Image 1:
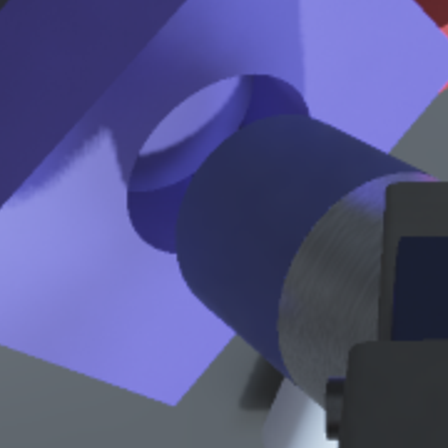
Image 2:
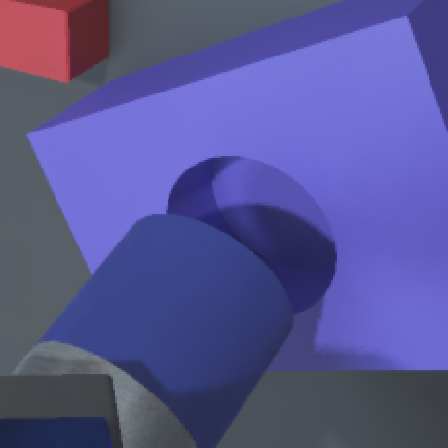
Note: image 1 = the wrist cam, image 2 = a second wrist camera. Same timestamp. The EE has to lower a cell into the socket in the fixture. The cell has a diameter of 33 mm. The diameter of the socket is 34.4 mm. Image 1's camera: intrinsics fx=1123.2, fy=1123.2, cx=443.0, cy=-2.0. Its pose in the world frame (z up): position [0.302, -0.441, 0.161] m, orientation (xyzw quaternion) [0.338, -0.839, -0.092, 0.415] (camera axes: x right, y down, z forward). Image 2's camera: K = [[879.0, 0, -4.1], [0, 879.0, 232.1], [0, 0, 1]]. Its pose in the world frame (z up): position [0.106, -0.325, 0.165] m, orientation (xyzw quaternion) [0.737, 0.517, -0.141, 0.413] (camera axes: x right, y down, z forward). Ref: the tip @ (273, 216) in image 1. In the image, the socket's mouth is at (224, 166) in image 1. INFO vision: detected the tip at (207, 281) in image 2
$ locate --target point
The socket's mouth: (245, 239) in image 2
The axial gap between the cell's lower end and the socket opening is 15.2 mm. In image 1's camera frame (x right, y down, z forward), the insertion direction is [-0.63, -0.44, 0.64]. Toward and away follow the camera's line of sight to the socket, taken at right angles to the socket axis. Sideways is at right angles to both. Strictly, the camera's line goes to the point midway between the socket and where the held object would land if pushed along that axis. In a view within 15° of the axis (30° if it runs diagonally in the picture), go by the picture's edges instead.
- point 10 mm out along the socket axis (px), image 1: (256, 199)
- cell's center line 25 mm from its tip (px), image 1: (362, 276)
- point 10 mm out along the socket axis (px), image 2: (220, 265)
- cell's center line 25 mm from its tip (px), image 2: (130, 386)
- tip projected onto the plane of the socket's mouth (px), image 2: (246, 241)
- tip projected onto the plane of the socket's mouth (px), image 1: (223, 164)

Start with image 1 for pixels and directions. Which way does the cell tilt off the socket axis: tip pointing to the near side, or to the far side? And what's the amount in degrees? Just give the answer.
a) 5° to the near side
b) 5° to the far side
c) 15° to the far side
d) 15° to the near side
c

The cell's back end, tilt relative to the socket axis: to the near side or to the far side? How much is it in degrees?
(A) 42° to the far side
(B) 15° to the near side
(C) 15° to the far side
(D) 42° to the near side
B
